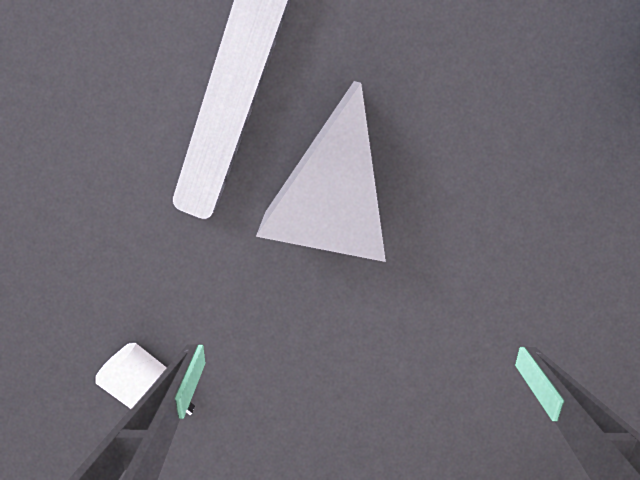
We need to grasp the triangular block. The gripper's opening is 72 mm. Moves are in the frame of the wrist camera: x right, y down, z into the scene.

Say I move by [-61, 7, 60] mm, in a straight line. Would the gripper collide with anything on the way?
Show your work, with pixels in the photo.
Path of the gripper's tip: [361, 354] to [183, 327]
Height above the table: 116 mm to 63 mm
Nothing is in the way.
Answer: No
